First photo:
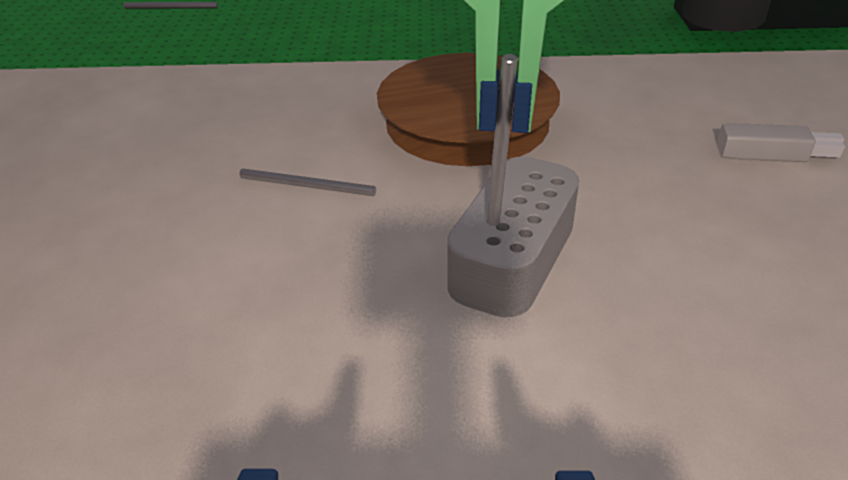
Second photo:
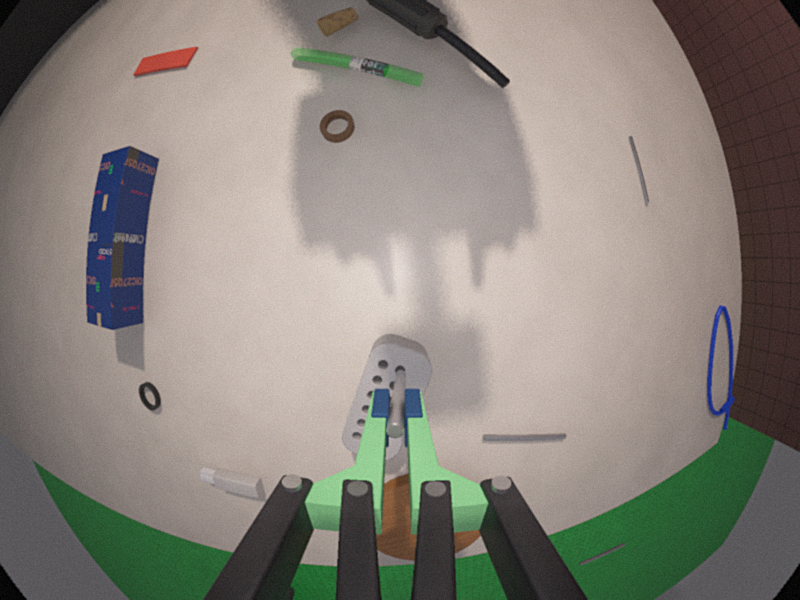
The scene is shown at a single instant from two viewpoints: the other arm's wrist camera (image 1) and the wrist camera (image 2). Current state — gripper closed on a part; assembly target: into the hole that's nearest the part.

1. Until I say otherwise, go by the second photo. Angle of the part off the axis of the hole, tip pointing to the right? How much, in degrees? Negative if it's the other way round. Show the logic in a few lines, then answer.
Tip at [400, 374]
50 mm back along its center line: [397, 407]
If it were straight, that would be at [403, 420]
The difference has a component of 5.1 px to the left
At about 2.85 px/mm, that's 5.1 / 2.85 = 1.8 mm
Its back end leans asin(1.8 / 50) = 2° that way, so its tip points to the right
Answer: 2
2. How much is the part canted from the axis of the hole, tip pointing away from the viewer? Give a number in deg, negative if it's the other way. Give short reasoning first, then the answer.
Tip at [400, 374]
50 mm back along its center line: [397, 407]
If it were straight, that would be at [403, 420]
The difference has a component of 12.7 px toward the viewer
At about 2.47 px/mm, that's 12.7 / 2.47 = 5.1 mm
Its back end leans asin(5.1 / 50) = 6° that way, so its tip points away from the viewer
Answer: 6
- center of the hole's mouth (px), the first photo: [493, 240]
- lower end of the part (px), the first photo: [493, 222]
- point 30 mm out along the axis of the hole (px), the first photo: [496, 175]
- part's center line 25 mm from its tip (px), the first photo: [498, 171]
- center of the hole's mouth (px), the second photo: [399, 370]
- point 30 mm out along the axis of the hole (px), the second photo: [400, 391]
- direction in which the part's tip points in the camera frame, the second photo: [0.03, 0.02, 1.00]
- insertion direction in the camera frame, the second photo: [-0.01, -0.08, 1.00]
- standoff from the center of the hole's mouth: 9.7 mm
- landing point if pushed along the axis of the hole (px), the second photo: [400, 368]
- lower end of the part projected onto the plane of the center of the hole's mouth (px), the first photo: [492, 242]
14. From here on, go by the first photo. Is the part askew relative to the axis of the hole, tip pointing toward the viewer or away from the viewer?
away
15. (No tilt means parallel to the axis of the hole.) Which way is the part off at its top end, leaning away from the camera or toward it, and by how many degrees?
Toward the camera, 6°
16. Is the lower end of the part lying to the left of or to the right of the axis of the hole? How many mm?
left, 0.4 mm
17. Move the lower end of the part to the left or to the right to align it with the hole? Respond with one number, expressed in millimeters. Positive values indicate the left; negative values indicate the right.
-0.4
